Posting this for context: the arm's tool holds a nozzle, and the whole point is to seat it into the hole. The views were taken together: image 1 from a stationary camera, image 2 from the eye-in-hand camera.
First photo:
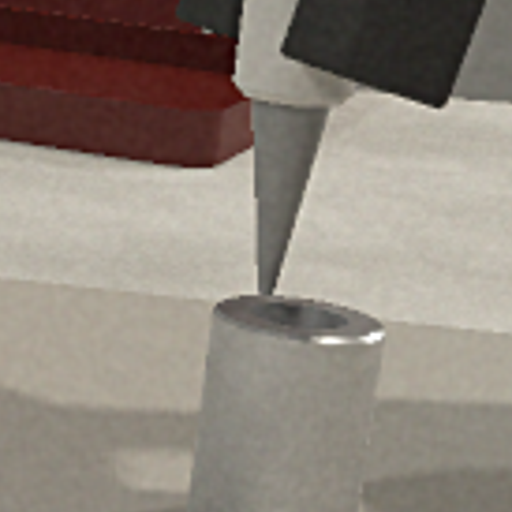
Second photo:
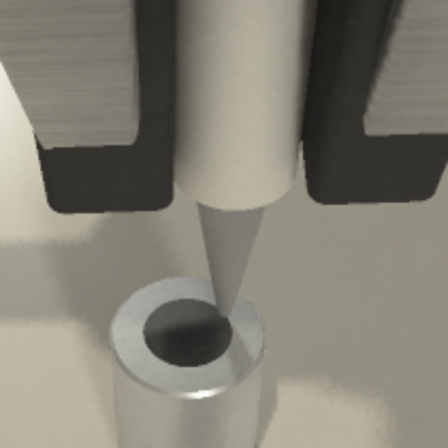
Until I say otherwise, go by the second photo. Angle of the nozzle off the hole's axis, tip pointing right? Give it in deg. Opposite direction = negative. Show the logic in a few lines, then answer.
Tip at (224, 311)
30 mm back along its center line: (239, 68)
If it were straight, that would be at (239, 68)
The difference has a component of 0.0 px right
At about 12.51 px/mm, that's 0.0 / 12.51 = 0.0 mm
Its upper end leans asin(0.0 / 30) = 0° that way
=> 0
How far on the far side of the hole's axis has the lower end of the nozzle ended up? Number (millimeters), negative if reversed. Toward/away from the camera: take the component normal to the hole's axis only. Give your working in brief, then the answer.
The second photo: tip at (224, 311), hole at (187, 331)
The first photo: tip at (265, 294), hole at (299, 315)
Let g be the gap along the axis, d the offset away from the second photo's camera, and s the offset to the right in the second photo
s ≈ 3.7 mm
In the second photo it looks 2.2 mm out along the axis: 0.64 g + 0.77 d - 0.02 s = 2.2
In the first photo it looks 1.6 mm out along the axis: 0.97 g - 0.1 d + 0.21 s = 1.6
Solving: g = 1.1 mm, d = 2.1 mm
=> 2.1
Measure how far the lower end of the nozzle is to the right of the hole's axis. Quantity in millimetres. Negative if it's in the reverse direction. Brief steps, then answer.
Tip at (224, 311), hole at (187, 331)
Gap along the axis ≈ 1.1 mm
Pushed straight in, it lands at (224, 318)
Its miss has a component of 35.8 px right
Scale that way ≈ 9.74 px/mm
Offset = 35.8 / 9.74 = 3.7 mm
=> 3.7
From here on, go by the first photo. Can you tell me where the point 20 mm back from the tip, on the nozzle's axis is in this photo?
(294, 83)
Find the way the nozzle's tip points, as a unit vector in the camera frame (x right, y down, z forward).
[-0.09, 0.96, 0.27]
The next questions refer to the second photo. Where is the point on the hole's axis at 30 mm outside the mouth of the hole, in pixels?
(192, 94)
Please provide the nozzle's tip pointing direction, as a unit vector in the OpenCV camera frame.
[0.04, 0.65, 0.76]
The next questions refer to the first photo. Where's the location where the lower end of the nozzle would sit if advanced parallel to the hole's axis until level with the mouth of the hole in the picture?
(264, 305)
